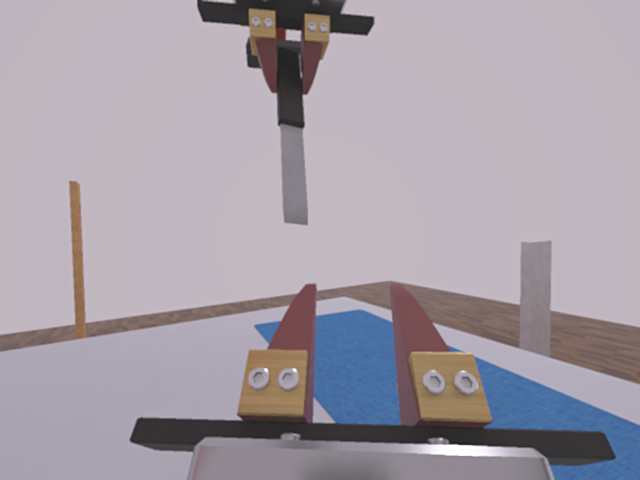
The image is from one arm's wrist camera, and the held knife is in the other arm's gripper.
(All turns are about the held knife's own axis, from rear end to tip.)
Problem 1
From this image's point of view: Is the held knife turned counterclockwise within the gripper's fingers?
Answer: no

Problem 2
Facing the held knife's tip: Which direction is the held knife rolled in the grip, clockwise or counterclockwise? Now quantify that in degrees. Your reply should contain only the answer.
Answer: clockwise, 15.6°
